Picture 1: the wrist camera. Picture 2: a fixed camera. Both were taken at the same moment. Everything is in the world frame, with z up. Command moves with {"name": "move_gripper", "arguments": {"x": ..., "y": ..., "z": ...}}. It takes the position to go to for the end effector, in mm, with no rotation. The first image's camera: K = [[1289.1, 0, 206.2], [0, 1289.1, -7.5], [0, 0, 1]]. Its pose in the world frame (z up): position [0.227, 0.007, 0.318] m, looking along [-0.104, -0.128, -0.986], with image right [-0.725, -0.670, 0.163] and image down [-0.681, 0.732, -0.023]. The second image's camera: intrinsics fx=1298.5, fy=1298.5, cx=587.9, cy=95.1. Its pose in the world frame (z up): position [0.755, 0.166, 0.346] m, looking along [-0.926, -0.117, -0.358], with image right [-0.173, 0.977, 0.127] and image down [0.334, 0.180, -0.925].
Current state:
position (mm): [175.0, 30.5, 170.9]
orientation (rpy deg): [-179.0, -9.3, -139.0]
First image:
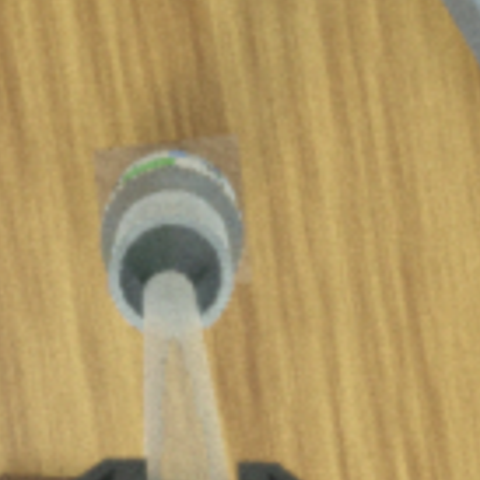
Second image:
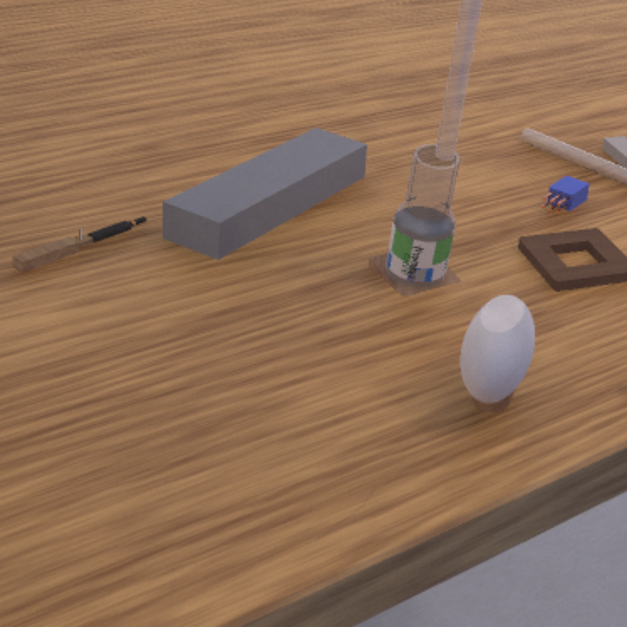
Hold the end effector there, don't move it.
{"name": "move_gripper", "arguments": {"x": 175.0, "y": 30.5, "z": 170.9}}
